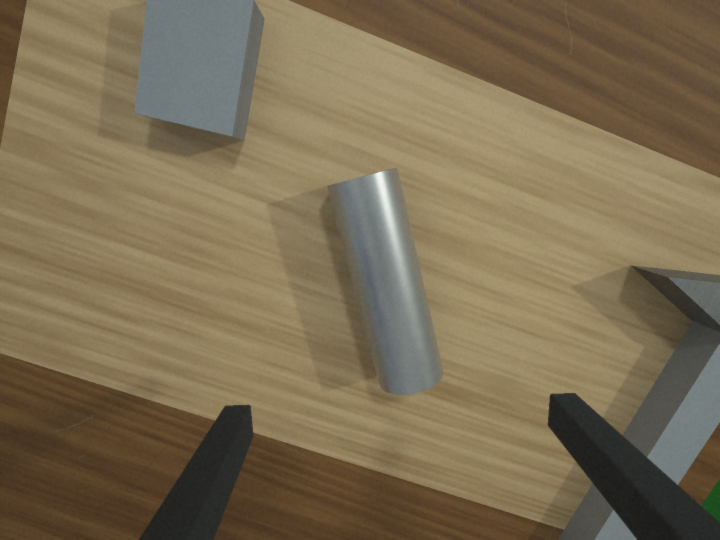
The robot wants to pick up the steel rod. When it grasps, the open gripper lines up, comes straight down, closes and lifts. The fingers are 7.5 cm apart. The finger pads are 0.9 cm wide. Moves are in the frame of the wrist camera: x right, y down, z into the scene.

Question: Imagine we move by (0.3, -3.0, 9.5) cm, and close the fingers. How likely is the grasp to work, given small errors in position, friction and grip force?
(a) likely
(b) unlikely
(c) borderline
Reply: b

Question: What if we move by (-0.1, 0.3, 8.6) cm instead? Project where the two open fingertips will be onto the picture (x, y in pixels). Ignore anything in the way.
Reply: (298, 359) and (462, 353)

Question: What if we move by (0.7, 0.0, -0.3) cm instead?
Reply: (277, 425) and (583, 414)
